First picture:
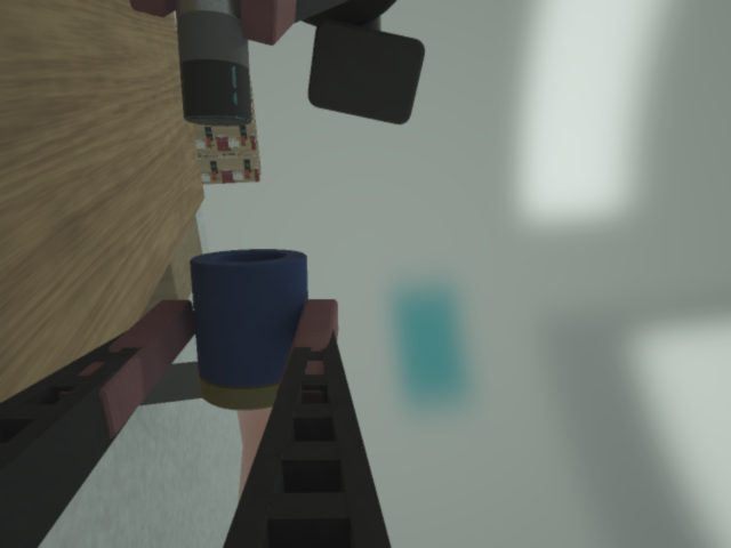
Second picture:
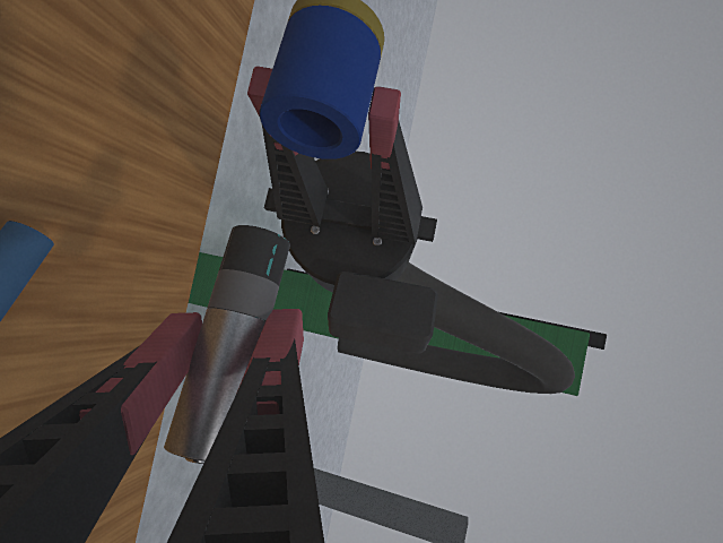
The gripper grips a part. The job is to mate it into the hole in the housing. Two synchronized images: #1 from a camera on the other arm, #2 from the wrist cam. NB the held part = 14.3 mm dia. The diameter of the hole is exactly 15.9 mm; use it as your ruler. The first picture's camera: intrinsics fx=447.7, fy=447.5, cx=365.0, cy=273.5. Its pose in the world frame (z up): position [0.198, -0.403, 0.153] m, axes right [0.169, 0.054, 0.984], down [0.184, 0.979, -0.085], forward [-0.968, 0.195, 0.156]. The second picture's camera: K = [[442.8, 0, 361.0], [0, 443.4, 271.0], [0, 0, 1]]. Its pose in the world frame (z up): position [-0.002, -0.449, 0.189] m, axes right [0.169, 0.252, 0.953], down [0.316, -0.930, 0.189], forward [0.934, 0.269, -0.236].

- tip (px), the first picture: (218, 122)
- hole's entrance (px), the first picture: (250, 256)
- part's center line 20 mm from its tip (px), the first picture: (212, 23)
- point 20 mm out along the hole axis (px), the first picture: (245, 169)
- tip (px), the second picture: (261, 236)
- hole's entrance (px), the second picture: (310, 131)
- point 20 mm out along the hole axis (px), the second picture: (290, 200)
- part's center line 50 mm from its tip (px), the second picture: (198, 454)
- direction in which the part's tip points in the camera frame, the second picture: [0.20, -0.94, 0.28]
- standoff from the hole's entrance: 0.0300 m
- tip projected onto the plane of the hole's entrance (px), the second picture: (292, 131)
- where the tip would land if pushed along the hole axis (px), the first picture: (227, 257)

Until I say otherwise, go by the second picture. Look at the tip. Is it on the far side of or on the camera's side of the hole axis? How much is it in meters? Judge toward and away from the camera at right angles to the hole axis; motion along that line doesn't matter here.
far side, 0.0029 m

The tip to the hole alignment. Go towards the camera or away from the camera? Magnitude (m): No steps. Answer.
towards, 0.0029 m

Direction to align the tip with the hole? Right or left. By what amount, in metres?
right, 0.0043 m

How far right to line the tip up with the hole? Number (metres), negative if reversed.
+0.0043
